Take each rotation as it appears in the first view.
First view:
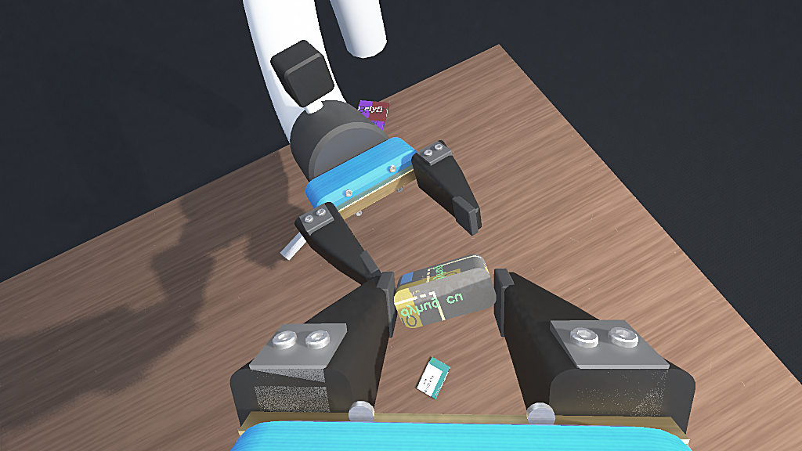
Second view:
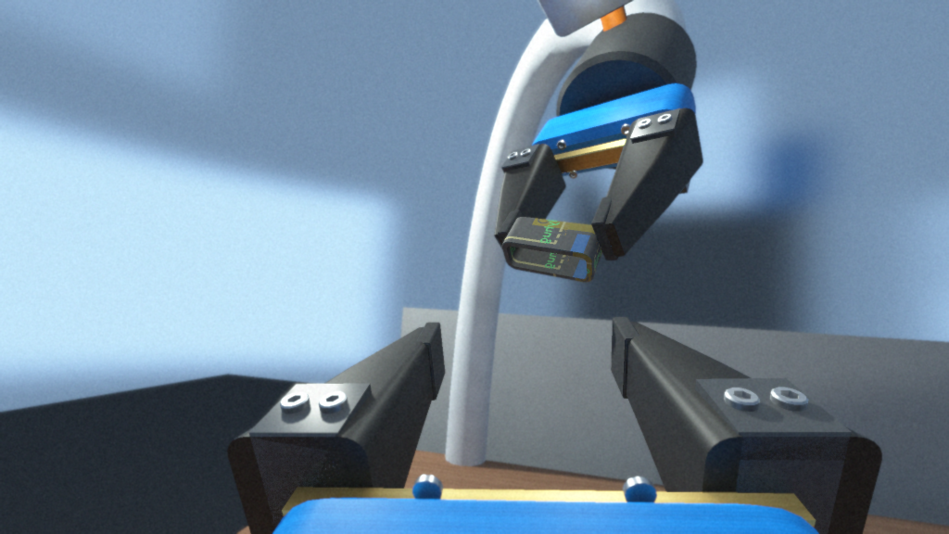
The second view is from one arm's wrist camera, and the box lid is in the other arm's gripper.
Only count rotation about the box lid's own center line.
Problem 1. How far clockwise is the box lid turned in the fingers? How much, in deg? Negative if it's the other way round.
-16.0
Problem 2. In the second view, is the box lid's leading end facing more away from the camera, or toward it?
Toward
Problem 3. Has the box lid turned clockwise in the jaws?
No
